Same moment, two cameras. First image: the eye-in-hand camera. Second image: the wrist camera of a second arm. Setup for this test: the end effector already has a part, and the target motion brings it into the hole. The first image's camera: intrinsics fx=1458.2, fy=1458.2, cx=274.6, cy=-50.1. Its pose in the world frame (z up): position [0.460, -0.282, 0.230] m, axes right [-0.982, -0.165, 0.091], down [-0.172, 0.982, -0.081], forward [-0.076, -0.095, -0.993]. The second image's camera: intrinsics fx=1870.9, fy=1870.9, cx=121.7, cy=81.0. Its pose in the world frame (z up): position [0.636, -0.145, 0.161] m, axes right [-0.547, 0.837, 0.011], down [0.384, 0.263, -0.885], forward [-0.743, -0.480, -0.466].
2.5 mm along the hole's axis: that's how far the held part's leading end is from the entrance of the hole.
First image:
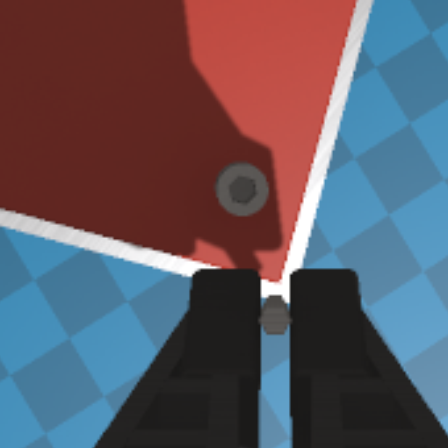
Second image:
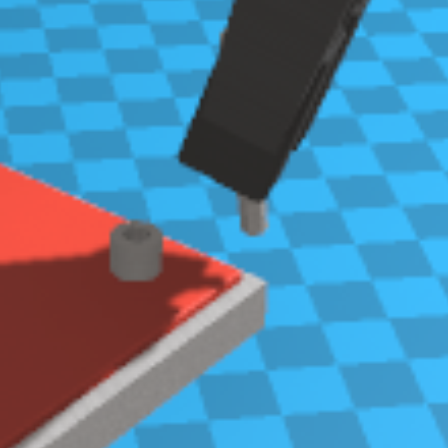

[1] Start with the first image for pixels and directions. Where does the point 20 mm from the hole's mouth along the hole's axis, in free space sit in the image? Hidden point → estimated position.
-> [253, 202]

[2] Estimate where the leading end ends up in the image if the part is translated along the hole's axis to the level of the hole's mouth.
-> [273, 304]

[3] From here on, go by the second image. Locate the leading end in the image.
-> [254, 229]

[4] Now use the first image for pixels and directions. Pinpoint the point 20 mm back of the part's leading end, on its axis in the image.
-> [275, 315]

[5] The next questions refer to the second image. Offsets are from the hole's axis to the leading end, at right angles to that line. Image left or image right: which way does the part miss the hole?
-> Image right

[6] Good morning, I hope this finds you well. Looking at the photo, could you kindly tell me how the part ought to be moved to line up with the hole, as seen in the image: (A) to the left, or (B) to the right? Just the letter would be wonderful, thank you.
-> A

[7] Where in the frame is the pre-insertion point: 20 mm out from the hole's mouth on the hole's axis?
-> [138, 113]

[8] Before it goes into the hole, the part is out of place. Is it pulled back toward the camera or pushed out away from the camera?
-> Pulled back

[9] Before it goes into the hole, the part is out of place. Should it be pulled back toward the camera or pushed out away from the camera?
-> Pushed out

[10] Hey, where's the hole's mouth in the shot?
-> [136, 234]

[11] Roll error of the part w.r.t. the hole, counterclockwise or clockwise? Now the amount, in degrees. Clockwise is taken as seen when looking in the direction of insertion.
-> 15° counterclockwise

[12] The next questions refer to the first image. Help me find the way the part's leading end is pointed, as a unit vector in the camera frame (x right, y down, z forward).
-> [0.00, 0.19, 0.98]

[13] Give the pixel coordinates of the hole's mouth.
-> [242, 190]

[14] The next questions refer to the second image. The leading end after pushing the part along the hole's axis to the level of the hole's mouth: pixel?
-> [254, 244]

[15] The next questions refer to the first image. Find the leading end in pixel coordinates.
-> [275, 307]

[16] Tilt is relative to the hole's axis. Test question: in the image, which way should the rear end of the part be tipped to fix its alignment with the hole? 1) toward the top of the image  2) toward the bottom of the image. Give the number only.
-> 2

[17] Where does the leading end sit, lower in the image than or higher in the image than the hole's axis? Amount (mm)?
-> 16.4 mm lower

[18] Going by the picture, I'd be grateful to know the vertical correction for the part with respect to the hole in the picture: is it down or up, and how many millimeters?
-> Up, 16.4 mm
